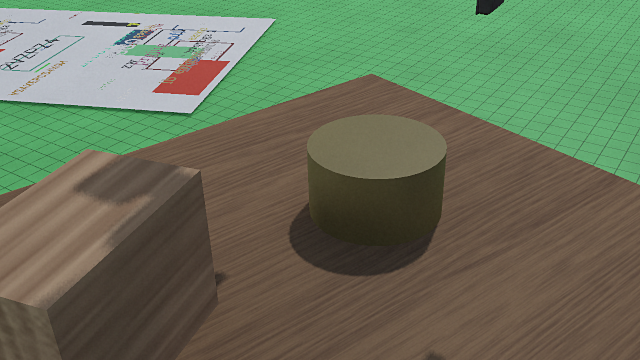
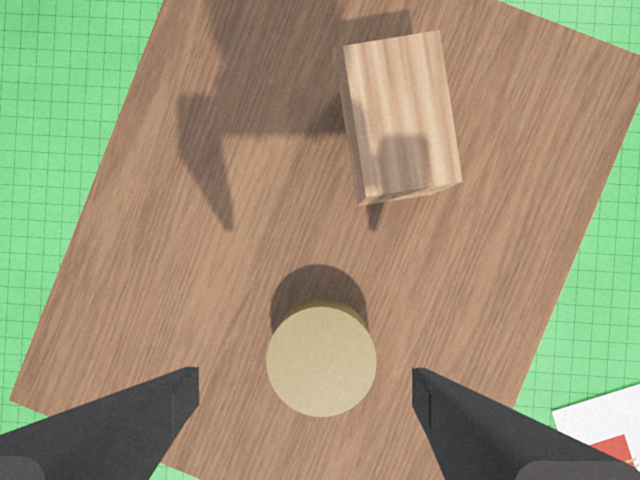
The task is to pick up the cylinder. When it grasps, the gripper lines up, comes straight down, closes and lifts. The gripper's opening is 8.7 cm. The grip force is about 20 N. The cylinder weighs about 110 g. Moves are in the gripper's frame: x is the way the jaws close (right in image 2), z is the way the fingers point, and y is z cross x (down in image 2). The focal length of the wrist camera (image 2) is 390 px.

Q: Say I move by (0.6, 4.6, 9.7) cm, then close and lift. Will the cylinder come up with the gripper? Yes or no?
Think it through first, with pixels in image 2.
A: Open fingertips: (257, 399) and (390, 400)
Their height above the table: 1.3 cm
Way in: clear.
The fingers overlap it by 2.3 cm from their tips.
They meet a corner or a slope.
That's too steep for friction to hold.
Answer: No

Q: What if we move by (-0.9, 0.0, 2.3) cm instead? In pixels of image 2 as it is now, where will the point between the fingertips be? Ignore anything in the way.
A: (288, 367)

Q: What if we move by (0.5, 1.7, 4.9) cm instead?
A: (319, 382)

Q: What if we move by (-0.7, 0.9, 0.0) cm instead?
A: (286, 408)

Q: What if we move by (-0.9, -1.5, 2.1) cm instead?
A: (288, 336)

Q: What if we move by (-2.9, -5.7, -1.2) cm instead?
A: (225, 247)

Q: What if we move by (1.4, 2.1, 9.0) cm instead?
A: (336, 365)

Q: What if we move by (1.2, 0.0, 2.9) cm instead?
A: (333, 363)

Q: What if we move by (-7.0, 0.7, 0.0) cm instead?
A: (135, 402)
